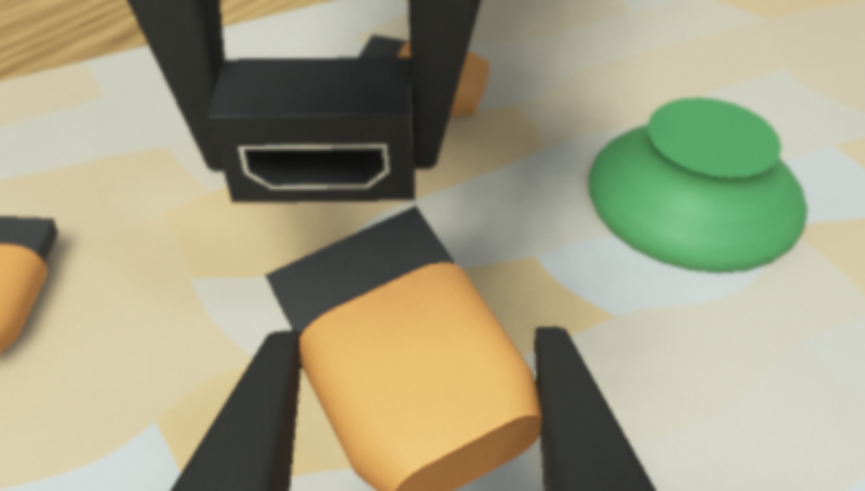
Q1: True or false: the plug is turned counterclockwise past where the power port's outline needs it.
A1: True
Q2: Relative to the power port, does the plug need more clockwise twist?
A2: Yes.
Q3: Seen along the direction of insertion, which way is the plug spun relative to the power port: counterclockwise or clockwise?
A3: It's spun counterclockwise.
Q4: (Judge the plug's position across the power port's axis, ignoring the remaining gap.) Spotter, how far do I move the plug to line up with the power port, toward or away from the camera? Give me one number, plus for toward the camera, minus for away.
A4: -12.1 mm
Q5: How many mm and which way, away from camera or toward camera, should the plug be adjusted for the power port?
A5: 12.1 mm away from the camera.
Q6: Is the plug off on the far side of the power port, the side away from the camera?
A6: No
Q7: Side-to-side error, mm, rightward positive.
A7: 6.1 mm
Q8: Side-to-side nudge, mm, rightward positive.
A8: -6.1 mm
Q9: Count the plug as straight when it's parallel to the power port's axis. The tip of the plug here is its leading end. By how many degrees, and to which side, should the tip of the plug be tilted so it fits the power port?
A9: 26.6° to the right
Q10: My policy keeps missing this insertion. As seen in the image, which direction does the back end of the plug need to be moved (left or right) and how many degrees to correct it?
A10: Left, 26.6 degrees
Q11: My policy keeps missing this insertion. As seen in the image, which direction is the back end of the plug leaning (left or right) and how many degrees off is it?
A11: Right, 26.6 degrees
